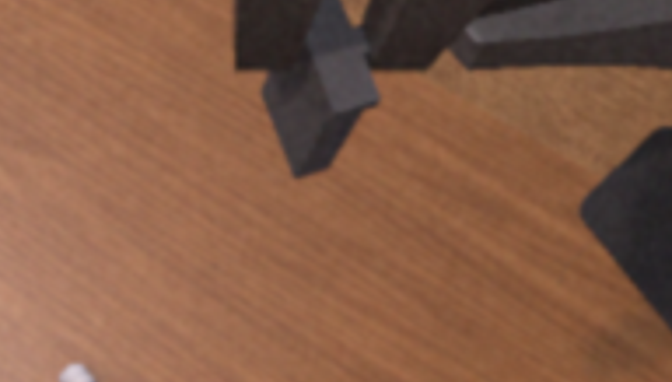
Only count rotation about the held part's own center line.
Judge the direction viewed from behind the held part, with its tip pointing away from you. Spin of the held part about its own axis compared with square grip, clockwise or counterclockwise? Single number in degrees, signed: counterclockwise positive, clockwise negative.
18
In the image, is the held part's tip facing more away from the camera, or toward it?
Away
